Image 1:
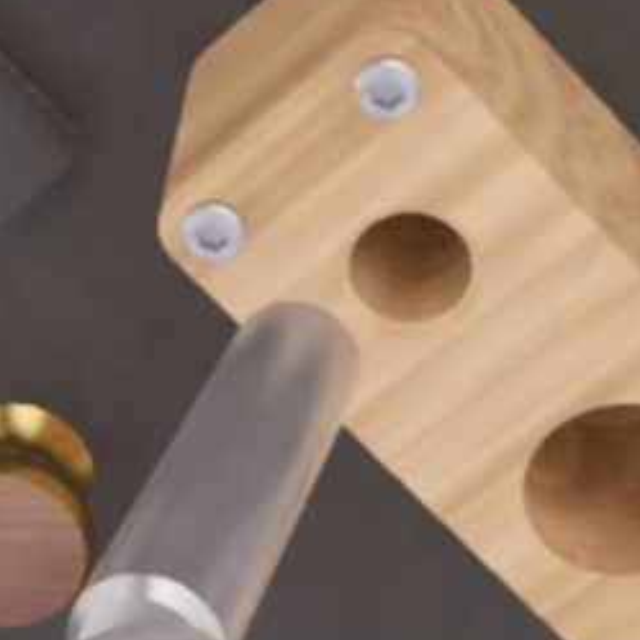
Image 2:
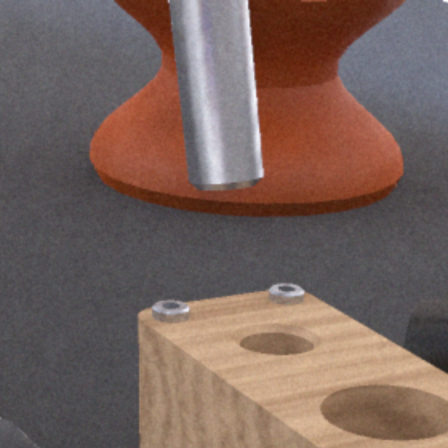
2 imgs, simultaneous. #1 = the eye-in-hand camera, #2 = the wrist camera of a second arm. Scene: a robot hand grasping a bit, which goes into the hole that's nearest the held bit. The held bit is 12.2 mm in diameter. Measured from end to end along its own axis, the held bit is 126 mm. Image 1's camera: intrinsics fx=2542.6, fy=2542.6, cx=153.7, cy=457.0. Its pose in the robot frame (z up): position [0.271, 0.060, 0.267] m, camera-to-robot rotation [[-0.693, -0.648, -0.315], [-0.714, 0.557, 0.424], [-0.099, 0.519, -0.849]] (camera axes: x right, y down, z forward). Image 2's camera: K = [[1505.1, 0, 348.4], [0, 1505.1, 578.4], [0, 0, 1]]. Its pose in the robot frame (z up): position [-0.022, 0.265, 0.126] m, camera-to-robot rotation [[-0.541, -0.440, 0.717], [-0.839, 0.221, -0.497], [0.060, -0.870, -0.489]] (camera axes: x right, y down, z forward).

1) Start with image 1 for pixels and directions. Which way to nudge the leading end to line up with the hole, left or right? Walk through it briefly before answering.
Leading end at [298, 357], hole at [409, 273]
Gap along the axis ≈ 23.9 mm
Pushed straight in, it lands at [310, 241]
Its miss has a component of 101.0 px left
Scale that way ≈ 9.97 px/mm
Offset = 101.0 / 9.97 = 10.1 mm
=> Right
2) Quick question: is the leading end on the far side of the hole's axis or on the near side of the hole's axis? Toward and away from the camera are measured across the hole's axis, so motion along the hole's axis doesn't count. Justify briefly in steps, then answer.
Image 1: leading end at [298, 357], hole at [409, 273]
Image 2: leading end at [226, 186], hole at [276, 338]
Let g be the gap along the axis, d the offset away from image 1's camera, and s the offset to the right in image 1
s ≈ -10.1 mm
In image 1 it looks 7.9 mm out along the axis: 0.46 g + 0.89 d + 0.04 s = 7.9
In image 2 it looks 24.3 mm out along the axis: 0.94 g - 0.34 d - 0.08 s = 24.3
Solving: g = 23.9 mm, d = -3.0 mm
=> Near side
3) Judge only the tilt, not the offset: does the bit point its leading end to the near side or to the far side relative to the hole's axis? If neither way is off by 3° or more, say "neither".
Far side
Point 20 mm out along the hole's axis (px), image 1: [406, 370]
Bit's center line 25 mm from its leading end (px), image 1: [238, 471]
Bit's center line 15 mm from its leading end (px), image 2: [217, 90]
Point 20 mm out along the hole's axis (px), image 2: [281, 221]
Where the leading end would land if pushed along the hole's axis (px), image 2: [224, 325]
